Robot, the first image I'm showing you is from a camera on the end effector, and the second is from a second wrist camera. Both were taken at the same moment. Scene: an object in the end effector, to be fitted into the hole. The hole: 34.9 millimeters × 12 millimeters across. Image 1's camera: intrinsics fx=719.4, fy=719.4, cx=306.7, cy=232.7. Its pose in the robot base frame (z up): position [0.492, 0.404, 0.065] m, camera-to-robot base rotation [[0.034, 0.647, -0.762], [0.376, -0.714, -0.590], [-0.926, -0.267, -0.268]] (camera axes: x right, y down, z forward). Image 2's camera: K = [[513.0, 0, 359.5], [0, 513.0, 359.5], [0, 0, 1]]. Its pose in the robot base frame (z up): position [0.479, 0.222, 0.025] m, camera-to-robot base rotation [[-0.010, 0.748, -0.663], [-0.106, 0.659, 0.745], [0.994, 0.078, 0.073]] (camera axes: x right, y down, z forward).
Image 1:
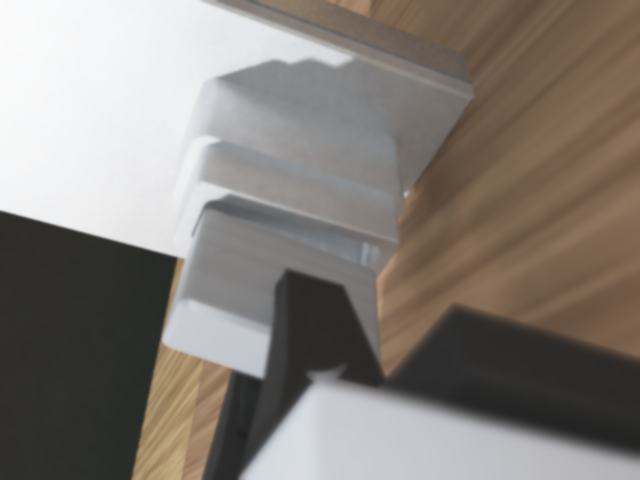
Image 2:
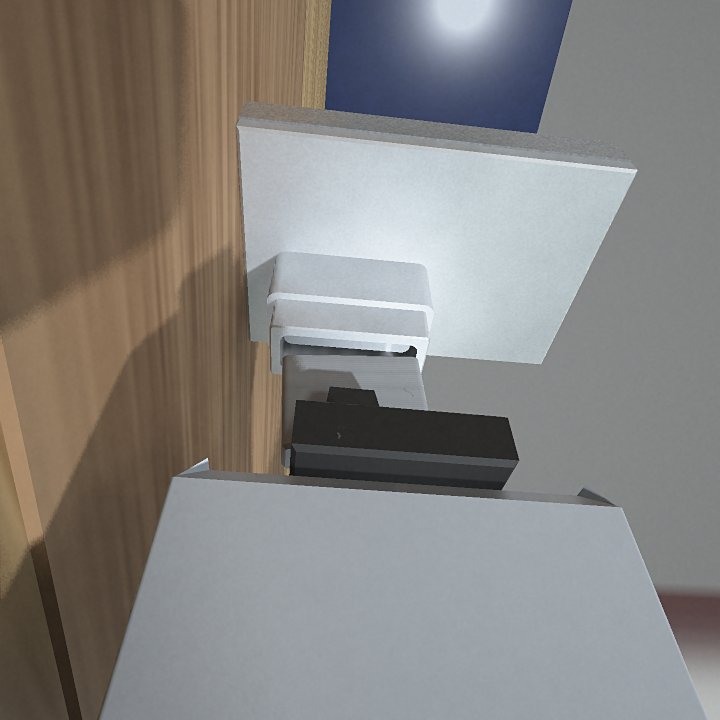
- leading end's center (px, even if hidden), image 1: [283, 258]
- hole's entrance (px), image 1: [287, 244]
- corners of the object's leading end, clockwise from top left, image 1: [209, 209], [372, 270], [351, 303], [193, 246]
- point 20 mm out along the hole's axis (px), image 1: [285, 329]
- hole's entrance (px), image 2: [347, 357]
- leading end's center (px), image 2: [349, 366]
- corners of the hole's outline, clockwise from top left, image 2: [279, 334], [418, 345], [410, 378], [279, 368]
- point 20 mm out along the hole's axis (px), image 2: [346, 417]
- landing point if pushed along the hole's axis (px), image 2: [349, 356]
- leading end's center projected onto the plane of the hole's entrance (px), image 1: [284, 244]
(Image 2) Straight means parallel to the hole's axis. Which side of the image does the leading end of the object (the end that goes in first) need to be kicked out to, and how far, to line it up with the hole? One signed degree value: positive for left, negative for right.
-5°
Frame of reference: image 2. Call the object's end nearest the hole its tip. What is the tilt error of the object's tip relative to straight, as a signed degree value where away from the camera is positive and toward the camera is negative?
-7°
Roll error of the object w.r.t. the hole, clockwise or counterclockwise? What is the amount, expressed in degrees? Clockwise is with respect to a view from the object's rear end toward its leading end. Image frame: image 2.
clockwise, 1°
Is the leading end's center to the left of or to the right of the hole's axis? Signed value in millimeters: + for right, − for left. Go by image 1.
-1
